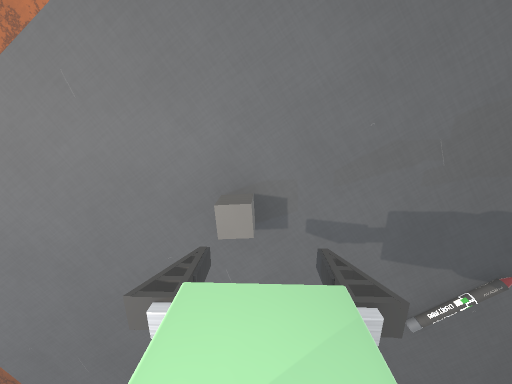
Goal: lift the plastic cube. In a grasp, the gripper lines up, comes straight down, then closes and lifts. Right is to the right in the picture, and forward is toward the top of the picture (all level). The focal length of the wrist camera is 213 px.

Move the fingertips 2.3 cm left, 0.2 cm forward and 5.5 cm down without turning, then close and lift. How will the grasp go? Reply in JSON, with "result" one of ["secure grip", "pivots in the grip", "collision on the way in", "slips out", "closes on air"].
{"result": "secure grip"}

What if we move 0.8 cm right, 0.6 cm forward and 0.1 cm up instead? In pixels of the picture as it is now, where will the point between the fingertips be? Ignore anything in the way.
[276, 249]

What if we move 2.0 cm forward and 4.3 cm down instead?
[263, 204]
